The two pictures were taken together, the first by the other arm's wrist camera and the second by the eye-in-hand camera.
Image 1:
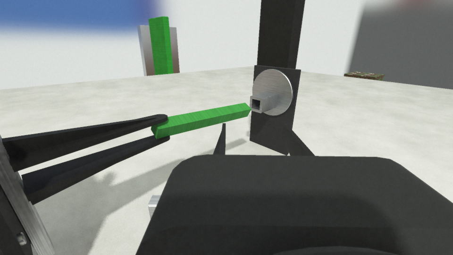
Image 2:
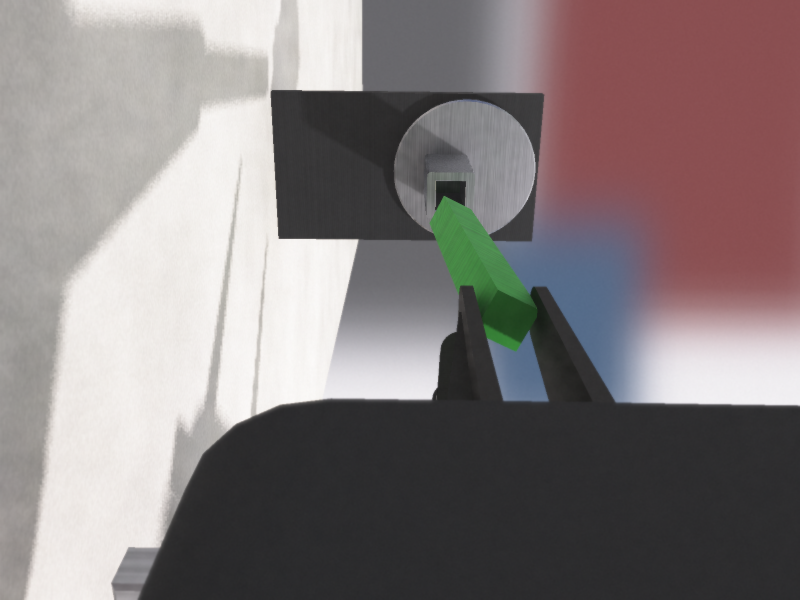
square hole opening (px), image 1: (255, 104)
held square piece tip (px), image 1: (246, 109)
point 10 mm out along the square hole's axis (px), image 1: (249, 106)
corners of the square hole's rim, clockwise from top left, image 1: (252, 98), (260, 100), (259, 110), (251, 108)
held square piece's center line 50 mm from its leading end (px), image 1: (202, 119)
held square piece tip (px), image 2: (450, 216)
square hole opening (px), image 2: (450, 195)
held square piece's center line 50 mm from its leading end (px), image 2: (475, 263)
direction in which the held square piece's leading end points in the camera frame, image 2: [-0.06, -0.33, 0.94]
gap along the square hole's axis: 1.7 cm
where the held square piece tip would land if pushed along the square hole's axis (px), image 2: (446, 201)
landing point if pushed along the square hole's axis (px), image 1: (257, 105)
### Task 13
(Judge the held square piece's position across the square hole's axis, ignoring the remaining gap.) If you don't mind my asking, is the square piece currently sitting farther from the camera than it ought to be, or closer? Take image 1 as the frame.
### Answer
closer
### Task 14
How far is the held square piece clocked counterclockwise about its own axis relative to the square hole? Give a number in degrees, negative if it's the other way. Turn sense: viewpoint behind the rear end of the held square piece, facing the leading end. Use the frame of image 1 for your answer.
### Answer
-27
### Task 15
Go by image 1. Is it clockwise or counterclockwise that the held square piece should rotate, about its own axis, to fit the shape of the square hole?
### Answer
counterclockwise
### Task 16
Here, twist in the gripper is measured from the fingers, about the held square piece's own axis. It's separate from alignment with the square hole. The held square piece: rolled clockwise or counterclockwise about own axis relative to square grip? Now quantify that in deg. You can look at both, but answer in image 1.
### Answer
clockwise, 26°
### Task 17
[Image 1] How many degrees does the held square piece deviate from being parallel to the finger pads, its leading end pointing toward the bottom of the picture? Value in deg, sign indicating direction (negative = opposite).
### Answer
4
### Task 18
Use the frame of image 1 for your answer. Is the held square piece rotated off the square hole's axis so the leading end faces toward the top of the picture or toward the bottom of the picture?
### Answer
down
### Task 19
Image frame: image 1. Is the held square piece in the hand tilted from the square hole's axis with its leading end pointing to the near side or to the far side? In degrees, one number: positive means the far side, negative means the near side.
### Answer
-2
